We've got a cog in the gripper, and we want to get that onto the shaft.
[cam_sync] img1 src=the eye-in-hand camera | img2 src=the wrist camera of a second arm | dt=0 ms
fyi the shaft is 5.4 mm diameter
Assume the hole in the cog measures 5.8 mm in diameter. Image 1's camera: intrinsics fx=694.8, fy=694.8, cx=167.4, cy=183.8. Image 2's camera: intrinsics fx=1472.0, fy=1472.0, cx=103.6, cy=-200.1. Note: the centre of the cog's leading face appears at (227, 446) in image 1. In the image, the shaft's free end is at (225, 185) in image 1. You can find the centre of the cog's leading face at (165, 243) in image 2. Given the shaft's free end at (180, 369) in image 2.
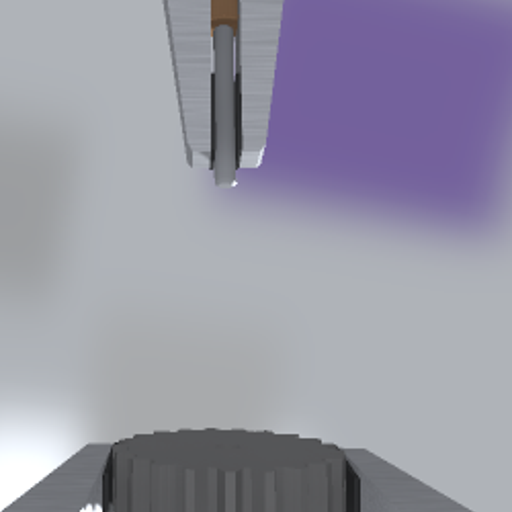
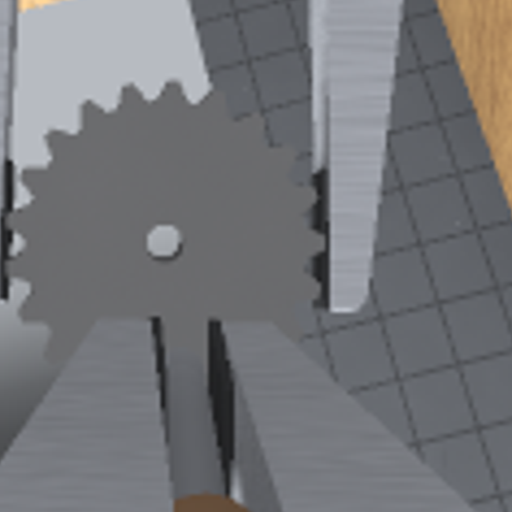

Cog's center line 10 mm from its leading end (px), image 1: (227, 494)
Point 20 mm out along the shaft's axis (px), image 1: (226, 263)
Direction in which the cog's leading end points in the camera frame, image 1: [0.01, -0.98, 0.18]
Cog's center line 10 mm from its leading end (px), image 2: (162, 239)
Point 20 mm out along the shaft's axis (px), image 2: (173, 315)
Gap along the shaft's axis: 61.1 mm
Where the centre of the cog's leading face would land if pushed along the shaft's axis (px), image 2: (182, 380)
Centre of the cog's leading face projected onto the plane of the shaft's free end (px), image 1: (223, 187)
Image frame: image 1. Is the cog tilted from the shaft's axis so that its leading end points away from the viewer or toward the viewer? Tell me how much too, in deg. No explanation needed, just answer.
Toward, 11°
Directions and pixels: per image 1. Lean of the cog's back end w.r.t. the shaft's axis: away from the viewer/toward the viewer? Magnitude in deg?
Away, 11°
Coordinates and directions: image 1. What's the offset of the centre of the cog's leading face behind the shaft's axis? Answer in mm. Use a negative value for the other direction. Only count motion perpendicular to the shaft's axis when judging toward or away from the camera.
1.2
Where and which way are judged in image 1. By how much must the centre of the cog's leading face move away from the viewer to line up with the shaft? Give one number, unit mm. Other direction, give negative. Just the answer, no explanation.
-1.2
